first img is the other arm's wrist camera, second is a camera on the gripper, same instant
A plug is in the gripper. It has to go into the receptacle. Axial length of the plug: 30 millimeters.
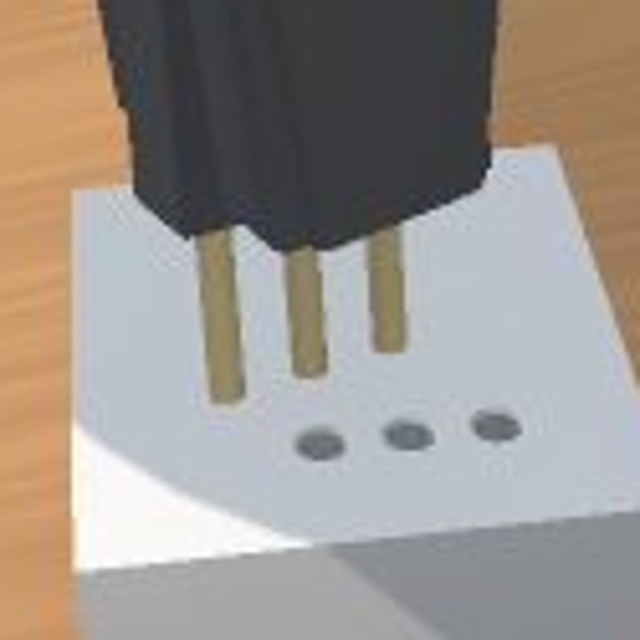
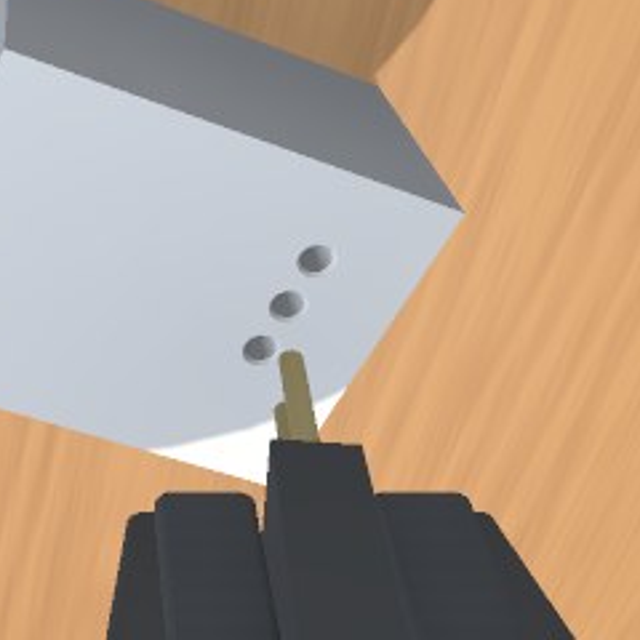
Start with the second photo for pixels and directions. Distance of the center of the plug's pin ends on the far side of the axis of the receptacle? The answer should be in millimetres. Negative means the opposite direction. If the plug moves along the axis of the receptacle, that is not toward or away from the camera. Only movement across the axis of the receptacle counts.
+4.9
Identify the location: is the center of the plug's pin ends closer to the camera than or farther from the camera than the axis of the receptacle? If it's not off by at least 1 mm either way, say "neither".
Farther
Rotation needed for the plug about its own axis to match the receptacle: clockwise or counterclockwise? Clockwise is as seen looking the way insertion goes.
Clockwise
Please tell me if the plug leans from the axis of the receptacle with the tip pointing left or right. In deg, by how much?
6° right
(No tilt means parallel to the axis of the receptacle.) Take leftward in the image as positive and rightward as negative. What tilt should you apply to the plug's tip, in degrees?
6°
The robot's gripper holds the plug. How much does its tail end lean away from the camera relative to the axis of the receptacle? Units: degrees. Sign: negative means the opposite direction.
-5
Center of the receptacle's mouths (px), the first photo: (411, 433)
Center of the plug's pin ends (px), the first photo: (310, 370)
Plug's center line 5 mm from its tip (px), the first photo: (304, 289)
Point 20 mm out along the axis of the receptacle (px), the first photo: (397, 131)
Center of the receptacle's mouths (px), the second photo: (288, 306)
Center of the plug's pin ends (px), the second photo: (286, 411)
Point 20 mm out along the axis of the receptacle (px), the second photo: (361, 515)
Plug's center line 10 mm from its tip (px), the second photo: (303, 514)
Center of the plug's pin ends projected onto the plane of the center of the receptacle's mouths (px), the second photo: (270, 358)
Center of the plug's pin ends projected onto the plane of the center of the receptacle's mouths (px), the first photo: (315, 455)
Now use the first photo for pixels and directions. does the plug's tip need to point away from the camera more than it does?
yes
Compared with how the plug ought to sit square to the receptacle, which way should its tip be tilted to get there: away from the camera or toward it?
Away from the camera
